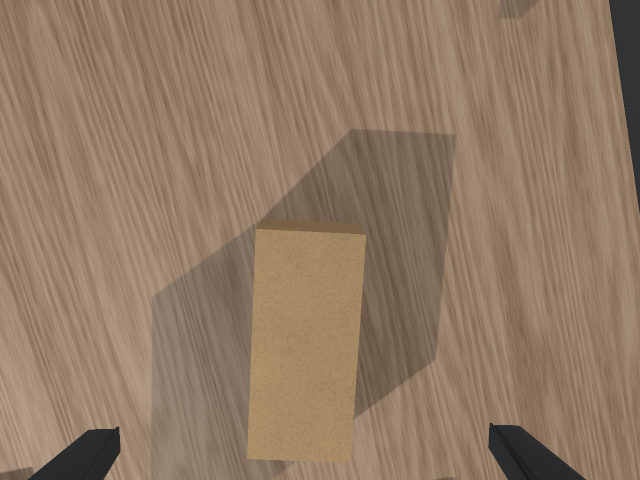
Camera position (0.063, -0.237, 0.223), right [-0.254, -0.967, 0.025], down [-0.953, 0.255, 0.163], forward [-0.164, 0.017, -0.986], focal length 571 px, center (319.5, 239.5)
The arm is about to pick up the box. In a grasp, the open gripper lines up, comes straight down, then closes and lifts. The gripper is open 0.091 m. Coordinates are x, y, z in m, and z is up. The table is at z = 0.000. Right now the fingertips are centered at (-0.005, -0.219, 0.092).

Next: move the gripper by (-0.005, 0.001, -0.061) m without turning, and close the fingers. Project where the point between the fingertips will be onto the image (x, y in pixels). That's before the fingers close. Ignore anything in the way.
(307, 362)

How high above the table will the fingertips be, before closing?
0.031 m

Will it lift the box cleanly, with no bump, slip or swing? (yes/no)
no

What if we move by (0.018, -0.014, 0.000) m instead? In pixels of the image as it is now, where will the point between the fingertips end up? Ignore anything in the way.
(341, 356)

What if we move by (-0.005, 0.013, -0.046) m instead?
(270, 391)
